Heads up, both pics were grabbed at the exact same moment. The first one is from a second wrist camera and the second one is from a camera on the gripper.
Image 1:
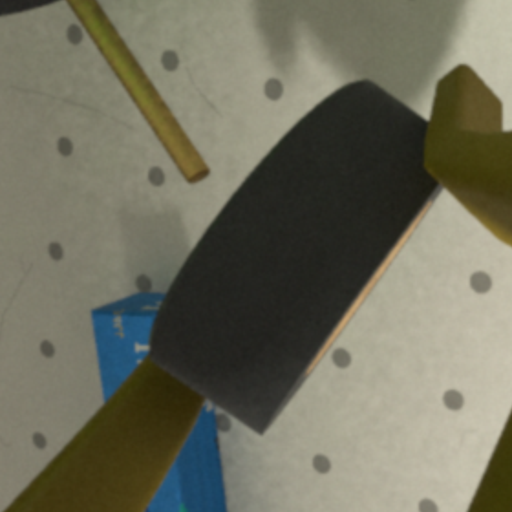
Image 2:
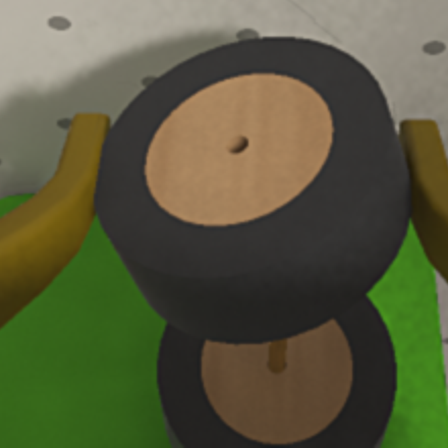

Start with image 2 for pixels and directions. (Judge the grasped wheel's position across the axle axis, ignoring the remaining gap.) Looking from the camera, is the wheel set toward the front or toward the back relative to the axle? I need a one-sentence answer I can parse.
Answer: It is set toward the back.

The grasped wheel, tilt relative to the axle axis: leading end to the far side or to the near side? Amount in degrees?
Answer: near side, 11 degrees

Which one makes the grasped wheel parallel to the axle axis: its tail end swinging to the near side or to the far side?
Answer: near side

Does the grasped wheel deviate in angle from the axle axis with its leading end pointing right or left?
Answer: right

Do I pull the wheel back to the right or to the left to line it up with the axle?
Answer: right

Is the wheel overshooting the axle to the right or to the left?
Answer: left
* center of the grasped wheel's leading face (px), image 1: (268, 214)
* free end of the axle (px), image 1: (199, 177)
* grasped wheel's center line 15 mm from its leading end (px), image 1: (364, 281)
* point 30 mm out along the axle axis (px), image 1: (334, 378)
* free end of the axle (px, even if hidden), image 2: (283, 265)
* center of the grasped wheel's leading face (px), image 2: (268, 215)
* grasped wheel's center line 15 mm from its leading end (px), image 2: (239, 149)
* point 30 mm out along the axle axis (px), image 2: (289, 166)
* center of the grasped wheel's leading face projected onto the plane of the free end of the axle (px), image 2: (267, 239)
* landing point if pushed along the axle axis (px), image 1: (234, 163)

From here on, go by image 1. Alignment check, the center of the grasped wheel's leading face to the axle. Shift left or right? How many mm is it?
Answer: left, 4 mm

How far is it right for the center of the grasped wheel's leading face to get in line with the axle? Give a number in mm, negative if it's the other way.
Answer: -4
